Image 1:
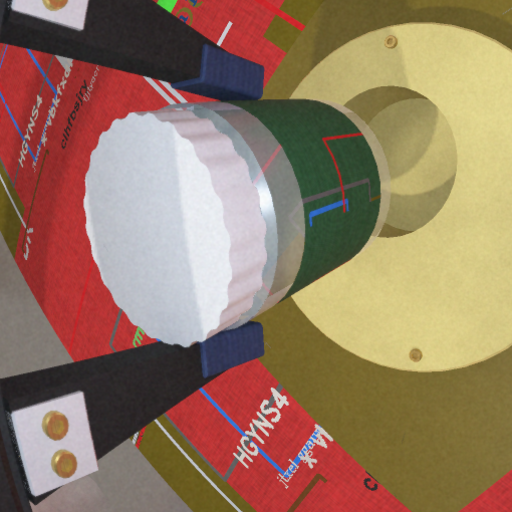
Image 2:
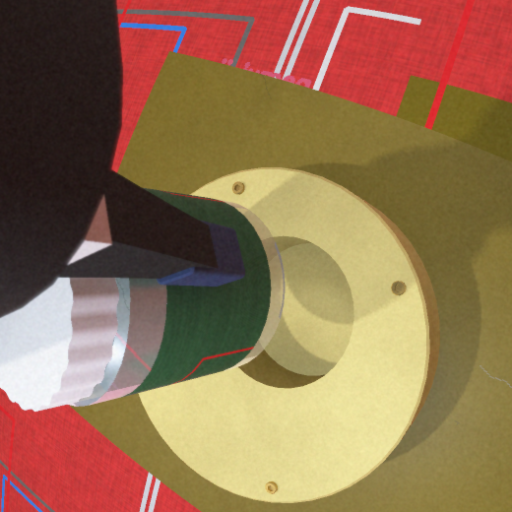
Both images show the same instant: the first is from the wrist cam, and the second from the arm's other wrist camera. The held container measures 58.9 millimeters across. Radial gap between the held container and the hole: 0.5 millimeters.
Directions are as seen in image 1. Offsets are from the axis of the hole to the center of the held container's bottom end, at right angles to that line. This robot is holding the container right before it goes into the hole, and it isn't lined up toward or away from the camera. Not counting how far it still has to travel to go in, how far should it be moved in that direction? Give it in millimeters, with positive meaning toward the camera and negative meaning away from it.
+13 mm
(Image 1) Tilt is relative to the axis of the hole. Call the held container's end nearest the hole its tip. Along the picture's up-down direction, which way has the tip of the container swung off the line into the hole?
Upward
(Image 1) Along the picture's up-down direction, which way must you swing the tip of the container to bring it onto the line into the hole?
Downward
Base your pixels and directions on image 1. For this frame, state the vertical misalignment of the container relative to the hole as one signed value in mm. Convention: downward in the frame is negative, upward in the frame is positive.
-9 mm
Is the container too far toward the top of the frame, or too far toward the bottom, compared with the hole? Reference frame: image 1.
Too far toward the bottom
